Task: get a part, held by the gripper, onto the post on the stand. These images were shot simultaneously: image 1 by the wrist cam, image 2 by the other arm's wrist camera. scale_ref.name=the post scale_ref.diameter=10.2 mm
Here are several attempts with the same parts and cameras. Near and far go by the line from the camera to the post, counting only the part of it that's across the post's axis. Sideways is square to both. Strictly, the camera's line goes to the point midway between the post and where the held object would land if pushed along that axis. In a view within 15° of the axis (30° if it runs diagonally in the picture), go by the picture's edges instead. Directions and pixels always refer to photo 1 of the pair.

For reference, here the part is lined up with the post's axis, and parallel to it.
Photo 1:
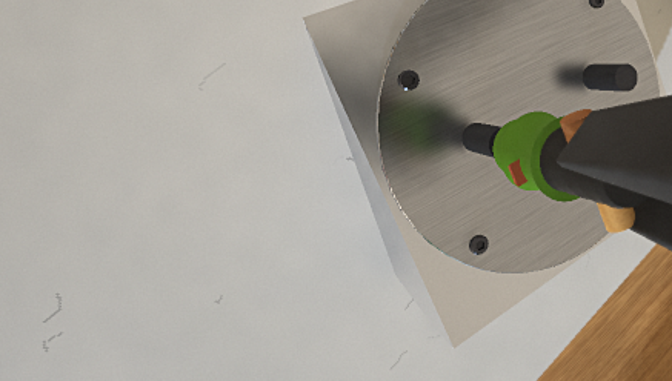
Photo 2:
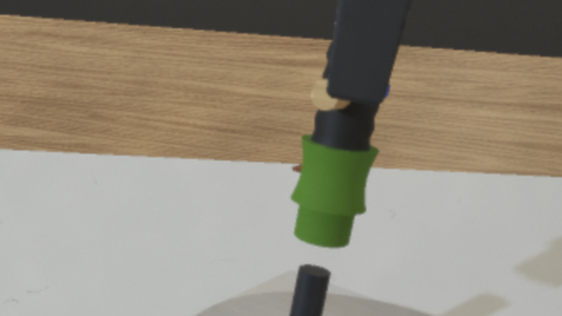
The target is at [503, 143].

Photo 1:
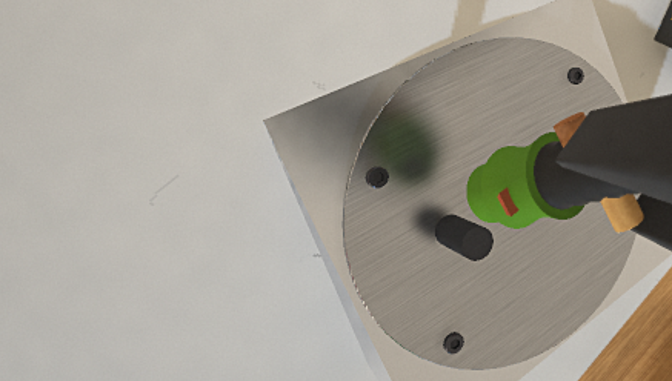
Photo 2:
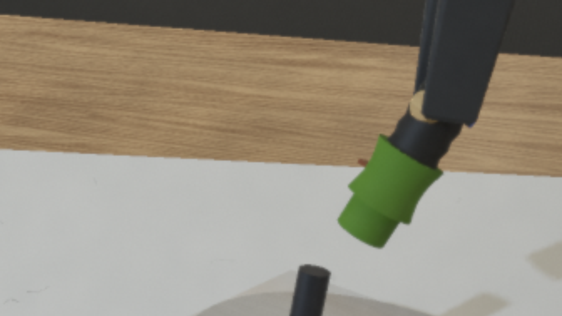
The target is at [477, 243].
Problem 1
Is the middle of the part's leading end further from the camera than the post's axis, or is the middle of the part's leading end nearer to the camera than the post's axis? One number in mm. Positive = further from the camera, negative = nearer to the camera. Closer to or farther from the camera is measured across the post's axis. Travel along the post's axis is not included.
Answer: -8.6
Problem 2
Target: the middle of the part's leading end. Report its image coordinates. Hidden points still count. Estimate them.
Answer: [490, 192]

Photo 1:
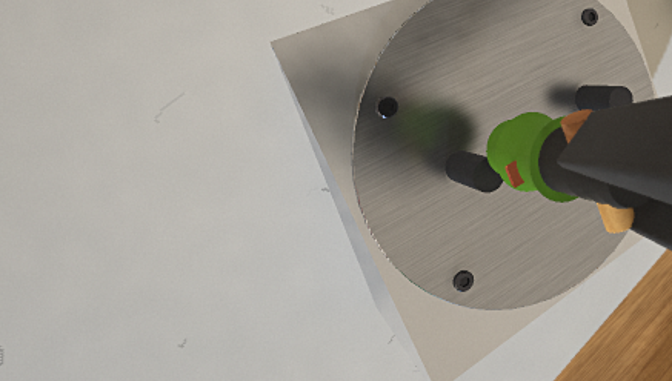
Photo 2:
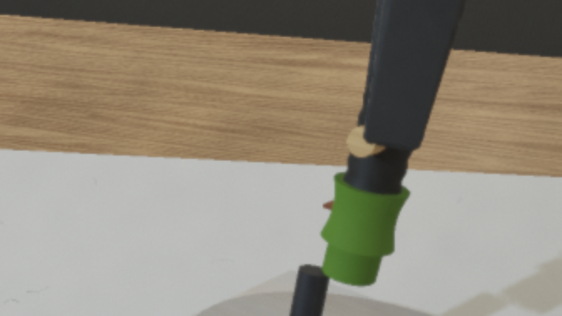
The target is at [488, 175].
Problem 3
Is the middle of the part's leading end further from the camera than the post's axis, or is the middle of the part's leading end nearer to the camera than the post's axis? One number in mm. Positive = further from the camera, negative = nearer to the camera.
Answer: +4.2
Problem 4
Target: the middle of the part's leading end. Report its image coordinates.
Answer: [511, 147]

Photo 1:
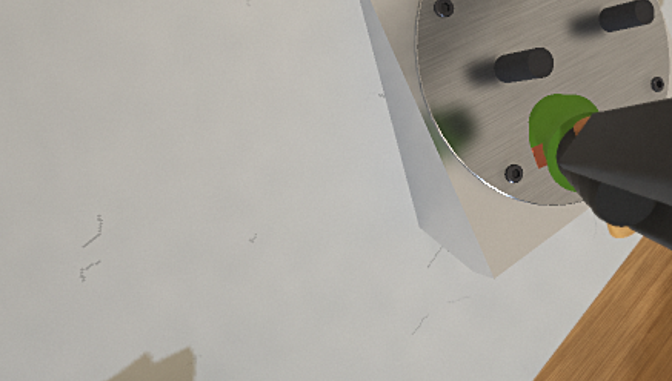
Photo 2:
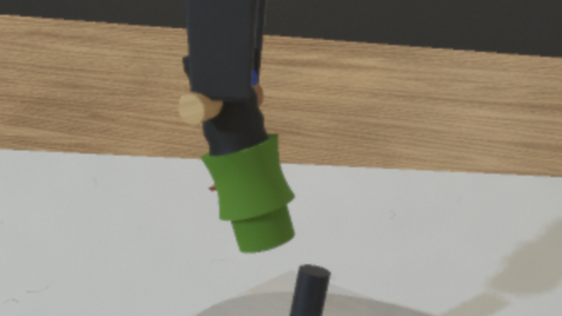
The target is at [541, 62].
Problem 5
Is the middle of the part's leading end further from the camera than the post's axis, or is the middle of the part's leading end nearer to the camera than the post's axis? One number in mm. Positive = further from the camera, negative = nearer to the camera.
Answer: -3.7
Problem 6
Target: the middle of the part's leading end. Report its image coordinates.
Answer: [555, 119]

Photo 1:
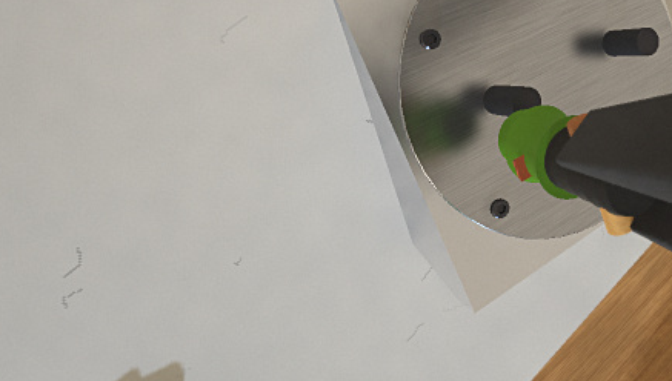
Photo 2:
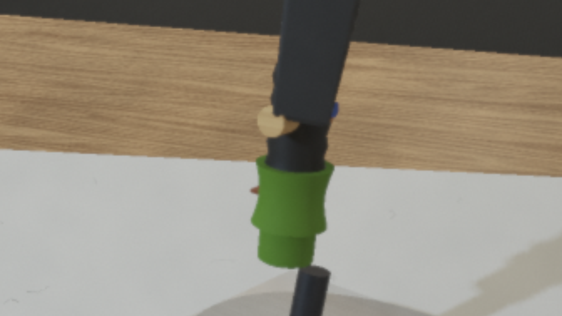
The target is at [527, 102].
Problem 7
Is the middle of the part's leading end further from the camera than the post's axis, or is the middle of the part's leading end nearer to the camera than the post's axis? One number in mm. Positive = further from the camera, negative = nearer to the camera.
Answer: -1.2
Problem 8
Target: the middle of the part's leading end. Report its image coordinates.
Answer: [523, 136]
